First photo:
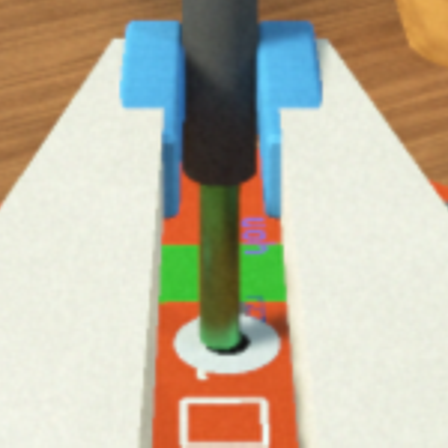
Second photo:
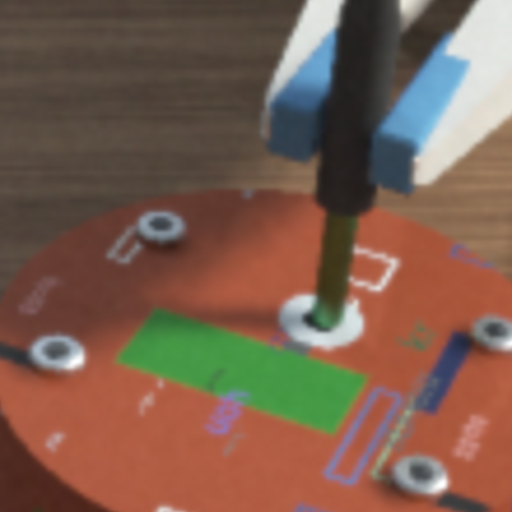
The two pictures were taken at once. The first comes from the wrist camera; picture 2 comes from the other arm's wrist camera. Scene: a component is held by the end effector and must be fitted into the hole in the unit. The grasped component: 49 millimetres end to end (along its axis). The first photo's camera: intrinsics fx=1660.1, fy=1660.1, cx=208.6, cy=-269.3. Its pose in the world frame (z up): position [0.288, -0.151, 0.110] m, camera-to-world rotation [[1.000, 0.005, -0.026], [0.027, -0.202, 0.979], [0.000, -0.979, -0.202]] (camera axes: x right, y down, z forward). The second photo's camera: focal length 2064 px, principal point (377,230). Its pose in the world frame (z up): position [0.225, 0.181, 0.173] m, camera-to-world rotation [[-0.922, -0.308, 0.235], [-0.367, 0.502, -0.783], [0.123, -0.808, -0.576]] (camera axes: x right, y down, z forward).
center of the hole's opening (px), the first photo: (227,342)
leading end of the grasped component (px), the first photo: (219,342)
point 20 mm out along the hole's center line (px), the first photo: (227,150)
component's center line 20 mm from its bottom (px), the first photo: (220,149)
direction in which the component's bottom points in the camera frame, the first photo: [0.00, 0.98, 0.20]
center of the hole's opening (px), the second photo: (321,320)
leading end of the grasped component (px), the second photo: (327,320)
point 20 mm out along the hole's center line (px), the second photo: (340,185)
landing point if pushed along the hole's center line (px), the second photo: (327,321)
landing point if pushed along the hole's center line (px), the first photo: (219,343)
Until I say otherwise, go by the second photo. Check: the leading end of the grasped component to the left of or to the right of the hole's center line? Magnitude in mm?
0.7 mm right
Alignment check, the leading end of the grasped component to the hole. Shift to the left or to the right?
left
